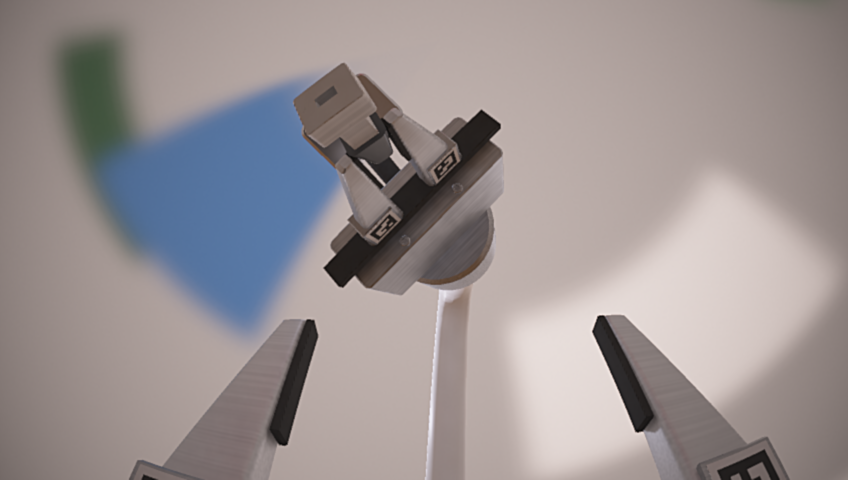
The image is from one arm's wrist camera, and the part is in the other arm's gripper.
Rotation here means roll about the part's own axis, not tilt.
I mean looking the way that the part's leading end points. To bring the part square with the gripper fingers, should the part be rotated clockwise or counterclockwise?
Clockwise

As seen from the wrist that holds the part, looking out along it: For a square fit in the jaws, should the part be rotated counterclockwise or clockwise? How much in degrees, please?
Clockwise, 14.7 deg

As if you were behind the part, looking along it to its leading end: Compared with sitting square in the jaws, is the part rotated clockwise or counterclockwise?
Counterclockwise
